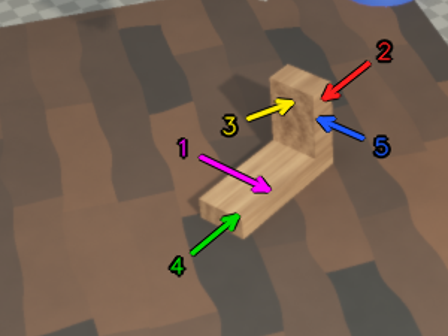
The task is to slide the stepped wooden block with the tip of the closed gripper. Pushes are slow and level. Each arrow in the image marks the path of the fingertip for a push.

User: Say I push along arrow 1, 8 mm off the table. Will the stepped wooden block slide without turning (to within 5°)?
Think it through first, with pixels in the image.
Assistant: The push goes from (201, 157) to (267, 189).
In the image, it goes mostly right.
The center of mass is at (281, 152). Projected to the push's height, it's at (282, 165).
The push's line passes below the center of mass.
Pushing right, below the center of mass, turns it counterclockwise.
Answer: No
